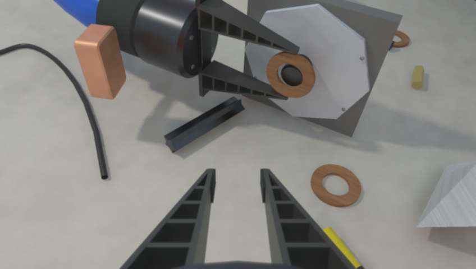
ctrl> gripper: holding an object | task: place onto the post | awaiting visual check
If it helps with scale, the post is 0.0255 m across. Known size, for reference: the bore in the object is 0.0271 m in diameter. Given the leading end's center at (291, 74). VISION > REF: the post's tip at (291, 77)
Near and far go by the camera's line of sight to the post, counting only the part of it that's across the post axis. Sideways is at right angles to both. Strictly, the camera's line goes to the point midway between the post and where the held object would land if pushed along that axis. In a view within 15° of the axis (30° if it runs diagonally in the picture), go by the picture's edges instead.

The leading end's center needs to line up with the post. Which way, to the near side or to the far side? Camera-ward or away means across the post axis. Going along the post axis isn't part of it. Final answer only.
far side
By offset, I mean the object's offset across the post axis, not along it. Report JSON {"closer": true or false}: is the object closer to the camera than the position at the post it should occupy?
{"closer": true}
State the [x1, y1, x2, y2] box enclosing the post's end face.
[281, 67, 302, 86]
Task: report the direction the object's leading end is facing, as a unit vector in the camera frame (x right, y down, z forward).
[0.48, -0.62, 0.63]
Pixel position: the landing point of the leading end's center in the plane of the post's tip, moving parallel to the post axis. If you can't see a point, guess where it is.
(292, 72)
